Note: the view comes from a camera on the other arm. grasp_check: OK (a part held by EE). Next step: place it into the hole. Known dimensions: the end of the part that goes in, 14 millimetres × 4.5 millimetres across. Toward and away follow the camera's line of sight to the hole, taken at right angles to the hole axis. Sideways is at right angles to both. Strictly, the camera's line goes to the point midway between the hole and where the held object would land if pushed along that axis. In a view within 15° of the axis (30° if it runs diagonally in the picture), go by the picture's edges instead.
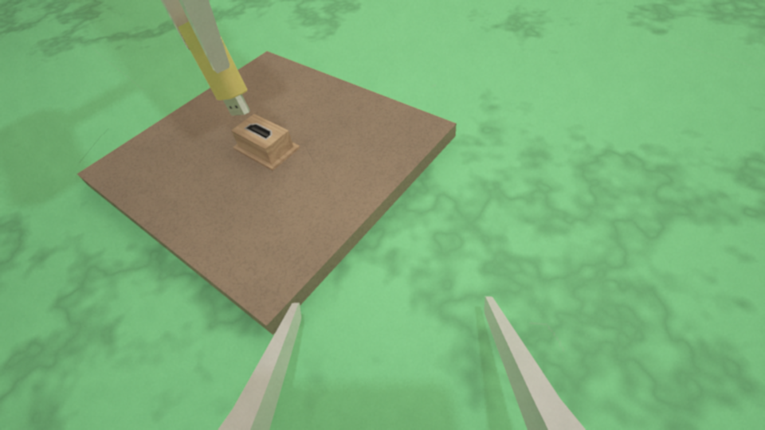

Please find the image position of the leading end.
(241, 113)

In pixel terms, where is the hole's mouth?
(259, 130)

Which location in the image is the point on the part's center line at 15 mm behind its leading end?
(226, 83)

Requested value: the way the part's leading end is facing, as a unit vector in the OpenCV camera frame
[0.33, 0.82, 0.48]

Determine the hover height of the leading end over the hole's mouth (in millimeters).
4.0 mm

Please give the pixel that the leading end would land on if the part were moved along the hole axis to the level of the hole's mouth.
(244, 120)

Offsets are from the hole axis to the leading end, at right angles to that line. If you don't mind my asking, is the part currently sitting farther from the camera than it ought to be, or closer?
farther

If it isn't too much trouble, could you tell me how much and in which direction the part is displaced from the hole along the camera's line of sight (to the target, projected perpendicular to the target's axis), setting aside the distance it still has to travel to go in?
11.6 mm away from the camera

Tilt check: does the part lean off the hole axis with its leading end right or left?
right

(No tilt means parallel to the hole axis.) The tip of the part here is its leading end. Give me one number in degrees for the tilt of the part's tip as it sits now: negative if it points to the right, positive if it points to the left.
-5°

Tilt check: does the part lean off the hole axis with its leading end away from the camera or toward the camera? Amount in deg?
toward, 24°

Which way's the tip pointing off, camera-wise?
Toward the camera.
